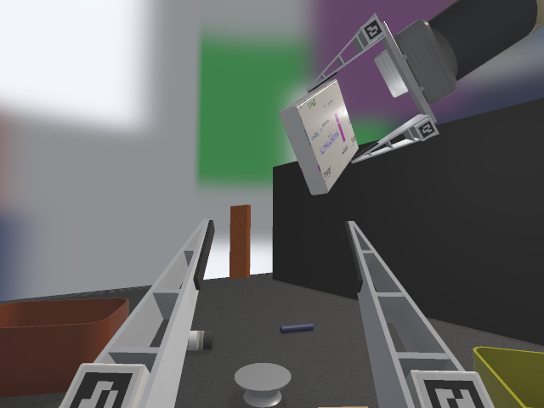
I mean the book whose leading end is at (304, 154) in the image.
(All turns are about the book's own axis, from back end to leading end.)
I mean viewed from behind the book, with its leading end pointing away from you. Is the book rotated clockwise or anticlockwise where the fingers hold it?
Anticlockwise

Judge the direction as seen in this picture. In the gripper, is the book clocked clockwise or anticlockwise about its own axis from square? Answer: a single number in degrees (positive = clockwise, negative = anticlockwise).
13

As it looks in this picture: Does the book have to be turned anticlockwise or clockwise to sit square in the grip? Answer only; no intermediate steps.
Anticlockwise

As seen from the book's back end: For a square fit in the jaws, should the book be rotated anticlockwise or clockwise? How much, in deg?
Clockwise, 13 deg
